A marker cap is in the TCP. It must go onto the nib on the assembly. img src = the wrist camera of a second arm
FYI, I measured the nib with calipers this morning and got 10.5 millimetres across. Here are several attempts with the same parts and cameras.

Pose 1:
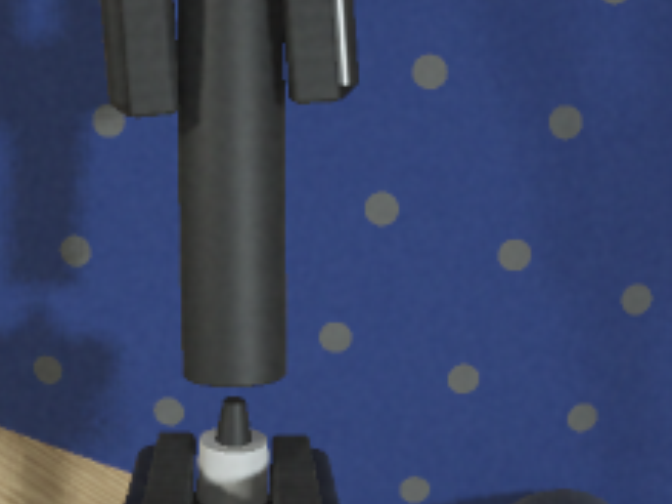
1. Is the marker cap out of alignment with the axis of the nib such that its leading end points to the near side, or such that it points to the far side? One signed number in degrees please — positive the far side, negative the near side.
-6.5

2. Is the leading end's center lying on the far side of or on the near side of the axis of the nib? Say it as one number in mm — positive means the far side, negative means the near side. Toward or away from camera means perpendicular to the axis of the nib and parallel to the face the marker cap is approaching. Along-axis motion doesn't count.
1.7

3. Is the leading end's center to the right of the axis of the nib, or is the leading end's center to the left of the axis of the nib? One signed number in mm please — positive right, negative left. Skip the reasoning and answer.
-0.1
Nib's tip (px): x=234, y=400
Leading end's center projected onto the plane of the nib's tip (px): x=234, y=396

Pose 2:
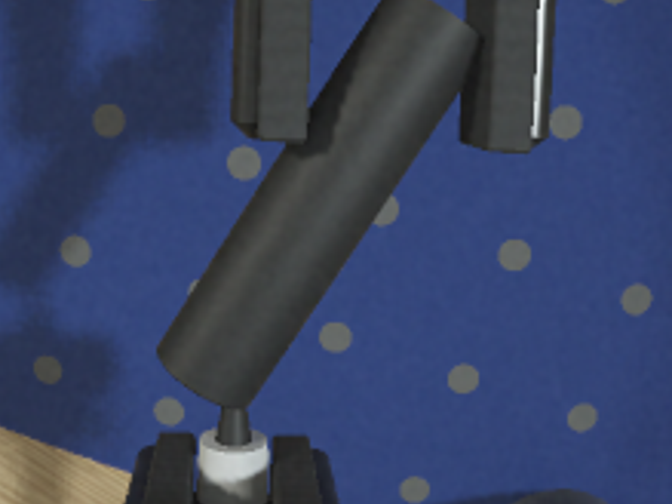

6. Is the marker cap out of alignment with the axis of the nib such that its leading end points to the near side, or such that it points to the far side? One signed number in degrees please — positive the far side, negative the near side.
1.8

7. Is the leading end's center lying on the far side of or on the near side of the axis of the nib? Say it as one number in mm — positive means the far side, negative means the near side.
-4.1

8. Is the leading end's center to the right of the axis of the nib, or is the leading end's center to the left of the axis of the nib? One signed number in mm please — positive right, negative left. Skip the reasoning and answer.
-4.3
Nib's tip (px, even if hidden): x=234, y=400
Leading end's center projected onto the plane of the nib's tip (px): x=202, y=411

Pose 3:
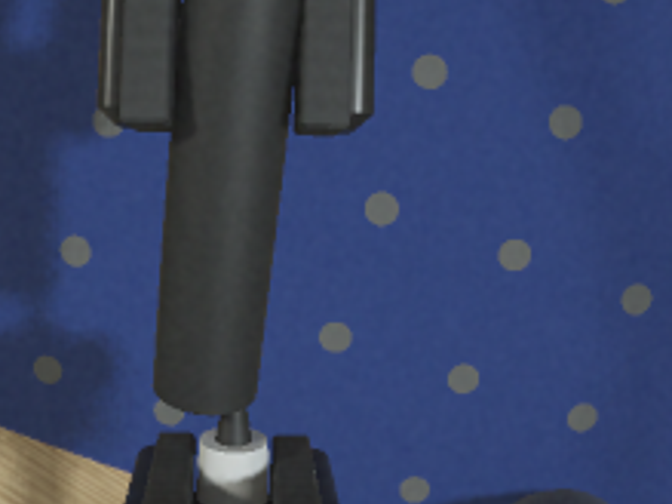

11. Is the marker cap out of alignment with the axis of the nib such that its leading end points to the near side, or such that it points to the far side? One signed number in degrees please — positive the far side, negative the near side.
8.7

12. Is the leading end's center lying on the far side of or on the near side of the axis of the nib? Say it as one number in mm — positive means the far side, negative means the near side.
0.5

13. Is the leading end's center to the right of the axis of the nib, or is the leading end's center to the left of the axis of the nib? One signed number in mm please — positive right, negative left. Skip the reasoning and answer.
-4.1
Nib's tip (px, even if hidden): x=234, y=400
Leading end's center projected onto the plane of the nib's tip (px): x=204, y=398

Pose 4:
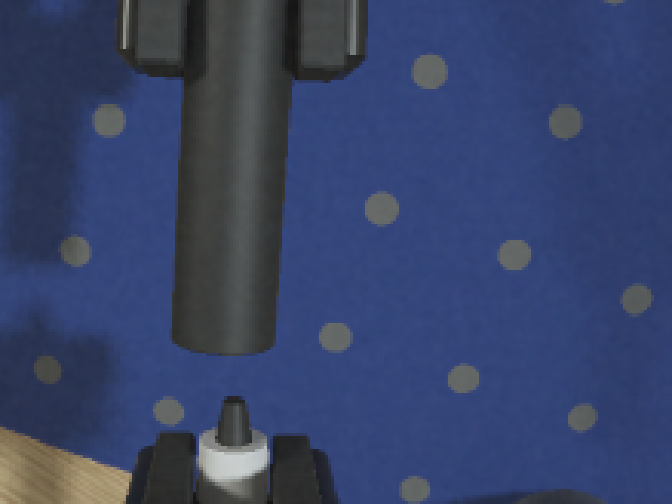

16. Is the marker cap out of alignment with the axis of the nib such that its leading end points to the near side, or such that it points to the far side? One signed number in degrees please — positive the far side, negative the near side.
-2.4

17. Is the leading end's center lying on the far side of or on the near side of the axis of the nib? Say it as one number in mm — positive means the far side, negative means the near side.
2.5

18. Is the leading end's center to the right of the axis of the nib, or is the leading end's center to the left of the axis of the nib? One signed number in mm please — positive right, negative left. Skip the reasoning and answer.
-1.7
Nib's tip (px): x=234, y=400
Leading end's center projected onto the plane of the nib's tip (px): x=222, y=393

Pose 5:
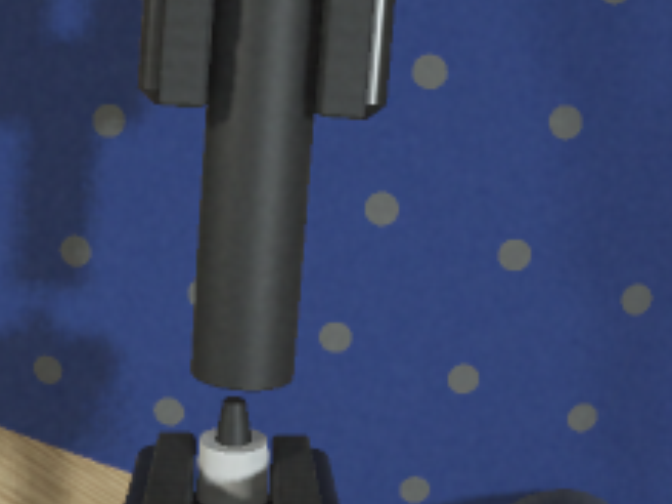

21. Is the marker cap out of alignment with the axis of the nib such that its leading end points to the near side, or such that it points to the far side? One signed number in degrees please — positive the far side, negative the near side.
-2.5

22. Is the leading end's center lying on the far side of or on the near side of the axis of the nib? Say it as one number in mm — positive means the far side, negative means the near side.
2.7

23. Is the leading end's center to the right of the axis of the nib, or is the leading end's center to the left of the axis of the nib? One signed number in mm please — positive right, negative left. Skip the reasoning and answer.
1.0
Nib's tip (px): x=234, y=400
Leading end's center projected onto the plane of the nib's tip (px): x=241, y=393

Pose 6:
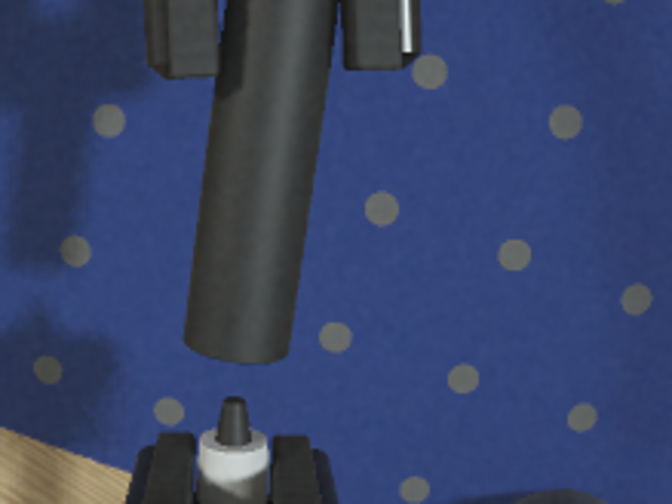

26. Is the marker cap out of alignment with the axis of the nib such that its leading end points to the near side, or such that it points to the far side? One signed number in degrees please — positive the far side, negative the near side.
-0.5

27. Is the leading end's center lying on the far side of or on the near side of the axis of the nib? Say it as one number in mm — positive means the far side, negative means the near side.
0.0

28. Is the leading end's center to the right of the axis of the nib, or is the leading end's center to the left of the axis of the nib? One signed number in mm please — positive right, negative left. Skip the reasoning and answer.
0.0
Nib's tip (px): x=234, y=400
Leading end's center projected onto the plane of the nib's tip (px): x=234, y=400
